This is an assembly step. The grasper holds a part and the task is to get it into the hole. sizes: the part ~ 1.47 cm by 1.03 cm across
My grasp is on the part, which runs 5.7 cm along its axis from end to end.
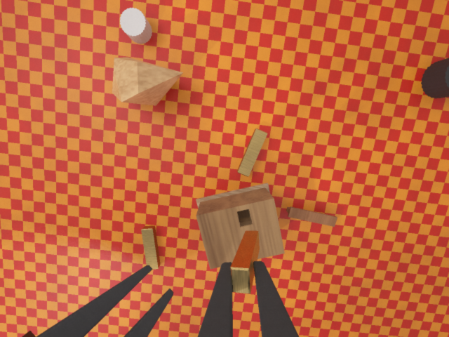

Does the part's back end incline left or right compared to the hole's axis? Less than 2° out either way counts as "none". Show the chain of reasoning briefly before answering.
Tip at (252, 239)
50 mm back along its center line: (242, 273)
If it were straight, that would be at (264, 281)
The difference has a component of 19.7 px left
At about 1.73 px/mm, that's 19.7 / 1.73 = 11.4 mm
Its back end leans asin(11.4 / 50) = 13° that way, so its tip points right
Final answer: Left
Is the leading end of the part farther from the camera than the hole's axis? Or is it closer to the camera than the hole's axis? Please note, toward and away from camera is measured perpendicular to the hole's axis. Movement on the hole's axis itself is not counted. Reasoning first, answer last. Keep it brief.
Tip at (252, 239), hole at (244, 218)
Gap along the axis ≈ 59.6 mm
Pushed straight in, it lands at (244, 212)
Its miss has a component of 5.7 px closer to the camera
Scale that way ≈ 0.89 px/mm
Offset = 5.7 / 0.89 = 6.4 mm
Final answer: Closer
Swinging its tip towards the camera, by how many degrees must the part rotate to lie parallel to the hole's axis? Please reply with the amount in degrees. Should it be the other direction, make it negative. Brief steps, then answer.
Tip at (252, 239)
50 mm back along its center line: (242, 273)
If it were straight, that would be at (264, 281)
The difference has a component of 10.7 px closer to the camera
At about 1.56 px/mm, that's 10.7 / 1.56 = 6.9 mm
Its back end leans asin(6.9 / 50) = 8° that way, so its tip points farther from the camera
Final answer: 8
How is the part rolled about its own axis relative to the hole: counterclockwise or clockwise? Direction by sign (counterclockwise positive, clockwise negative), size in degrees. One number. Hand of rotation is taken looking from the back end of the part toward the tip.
-8
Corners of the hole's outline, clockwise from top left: (237, 211), (249, 209), (252, 224), (240, 226)
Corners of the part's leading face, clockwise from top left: (246, 231), (257, 231), (258, 247), (247, 246)
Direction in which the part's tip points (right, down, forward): [0.25, -0.10, 0.96]
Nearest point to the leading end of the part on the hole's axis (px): (252, 246)
